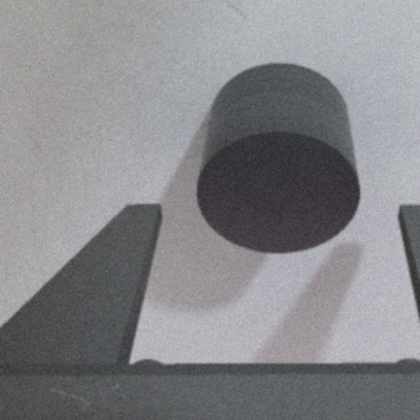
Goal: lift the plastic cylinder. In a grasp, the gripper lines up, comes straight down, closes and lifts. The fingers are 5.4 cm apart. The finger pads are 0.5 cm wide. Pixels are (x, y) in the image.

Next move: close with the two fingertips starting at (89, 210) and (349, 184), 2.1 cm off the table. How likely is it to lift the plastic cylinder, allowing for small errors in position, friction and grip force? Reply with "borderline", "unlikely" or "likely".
borderline
